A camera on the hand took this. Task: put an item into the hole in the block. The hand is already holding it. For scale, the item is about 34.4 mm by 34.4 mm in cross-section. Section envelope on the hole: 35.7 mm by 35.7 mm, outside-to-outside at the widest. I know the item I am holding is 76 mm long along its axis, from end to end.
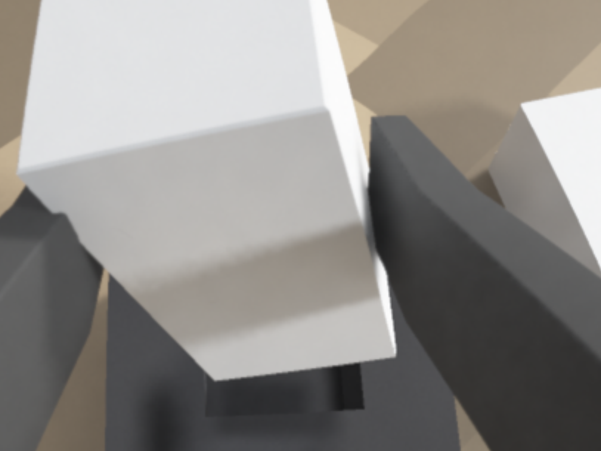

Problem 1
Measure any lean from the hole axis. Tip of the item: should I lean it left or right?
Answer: Left.

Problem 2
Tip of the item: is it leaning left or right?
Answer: Right.

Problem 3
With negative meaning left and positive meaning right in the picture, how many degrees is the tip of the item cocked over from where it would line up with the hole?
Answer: 16°

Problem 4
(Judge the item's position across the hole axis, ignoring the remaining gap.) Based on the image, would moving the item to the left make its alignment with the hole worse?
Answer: No
